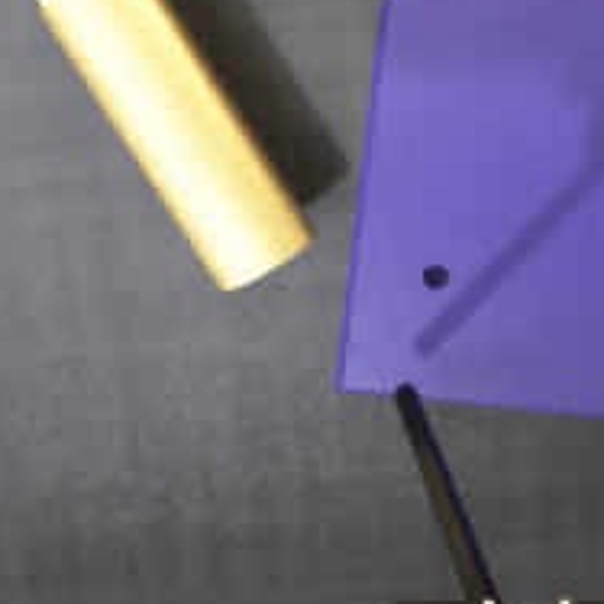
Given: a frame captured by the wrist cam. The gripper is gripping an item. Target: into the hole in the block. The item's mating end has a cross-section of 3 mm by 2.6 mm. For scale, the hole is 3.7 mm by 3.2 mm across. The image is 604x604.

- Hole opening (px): (435, 276)
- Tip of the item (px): (404, 392)
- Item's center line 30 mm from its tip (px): (467, 556)
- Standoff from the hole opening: 4.1 mm
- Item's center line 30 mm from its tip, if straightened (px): (357, 558)
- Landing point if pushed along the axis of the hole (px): (409, 374)

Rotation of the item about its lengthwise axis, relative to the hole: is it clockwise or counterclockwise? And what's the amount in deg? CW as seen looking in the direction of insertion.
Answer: Can't tell exactly from this view: somewhere between 2 degrees clockwise and 32 degrees counterclockwise. I'd look again from closer, or from another side.

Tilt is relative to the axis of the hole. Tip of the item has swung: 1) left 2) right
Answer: 1

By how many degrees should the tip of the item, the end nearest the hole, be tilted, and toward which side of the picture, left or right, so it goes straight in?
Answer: 21° to the right

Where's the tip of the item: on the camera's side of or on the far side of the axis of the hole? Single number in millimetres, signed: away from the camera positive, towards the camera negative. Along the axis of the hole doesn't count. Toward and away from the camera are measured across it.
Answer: 13.8

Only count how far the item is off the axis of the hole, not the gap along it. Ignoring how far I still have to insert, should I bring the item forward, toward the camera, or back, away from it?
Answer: I should bring it forward.
